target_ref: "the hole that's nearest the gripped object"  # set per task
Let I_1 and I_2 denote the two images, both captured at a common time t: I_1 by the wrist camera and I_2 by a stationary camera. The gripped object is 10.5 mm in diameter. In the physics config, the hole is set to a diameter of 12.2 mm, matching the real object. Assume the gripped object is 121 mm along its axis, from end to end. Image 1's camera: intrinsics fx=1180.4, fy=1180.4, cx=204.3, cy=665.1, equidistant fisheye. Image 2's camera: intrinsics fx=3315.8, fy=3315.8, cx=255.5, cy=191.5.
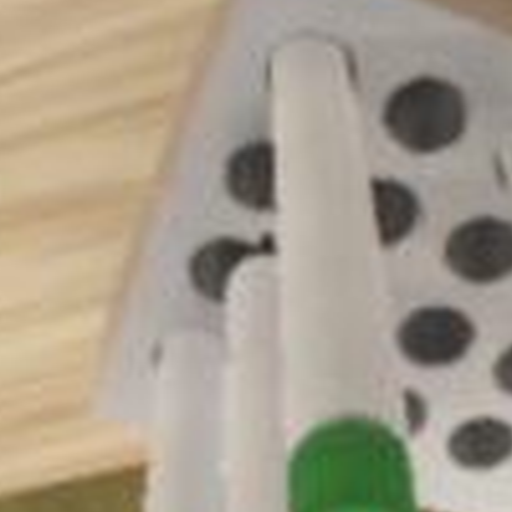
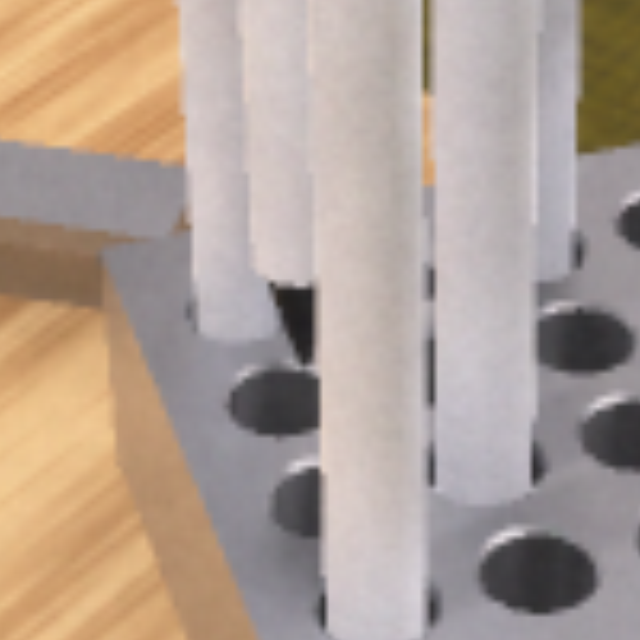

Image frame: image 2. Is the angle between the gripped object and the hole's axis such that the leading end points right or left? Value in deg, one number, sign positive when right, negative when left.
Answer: 0

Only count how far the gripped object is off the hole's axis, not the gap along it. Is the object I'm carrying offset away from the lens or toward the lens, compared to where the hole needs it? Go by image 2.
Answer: It's offset toward the lens.

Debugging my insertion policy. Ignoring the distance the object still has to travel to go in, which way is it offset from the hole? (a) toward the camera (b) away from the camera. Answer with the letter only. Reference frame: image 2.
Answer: a
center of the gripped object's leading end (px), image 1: (267, 232)
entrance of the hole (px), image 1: (266, 179)
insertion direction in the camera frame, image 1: [0.03, -0.78, 0.62]
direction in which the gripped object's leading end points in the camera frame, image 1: [0.03, -0.78, 0.62]
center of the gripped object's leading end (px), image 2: (304, 364)
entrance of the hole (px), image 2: (282, 397)
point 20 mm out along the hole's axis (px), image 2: (276, 254)
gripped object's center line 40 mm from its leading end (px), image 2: (293, 59)
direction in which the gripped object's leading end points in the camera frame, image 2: [0.04, 0.81, 0.58]
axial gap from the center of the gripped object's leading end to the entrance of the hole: 7.7 mm
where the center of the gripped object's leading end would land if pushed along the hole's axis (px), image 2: (306, 419)
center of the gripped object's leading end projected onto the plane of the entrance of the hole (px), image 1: (266, 206)
